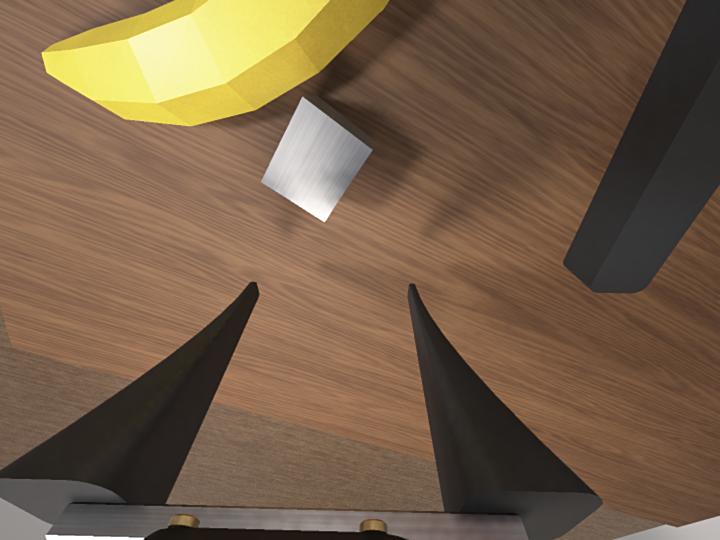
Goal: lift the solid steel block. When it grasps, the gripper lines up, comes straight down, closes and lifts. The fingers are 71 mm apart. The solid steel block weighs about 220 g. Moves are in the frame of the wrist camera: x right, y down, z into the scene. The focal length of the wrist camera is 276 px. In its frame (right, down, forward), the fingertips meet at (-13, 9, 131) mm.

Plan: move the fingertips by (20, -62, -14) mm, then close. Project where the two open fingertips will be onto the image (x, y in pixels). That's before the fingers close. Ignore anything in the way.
(292, 144) and (460, 145)

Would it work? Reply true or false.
false
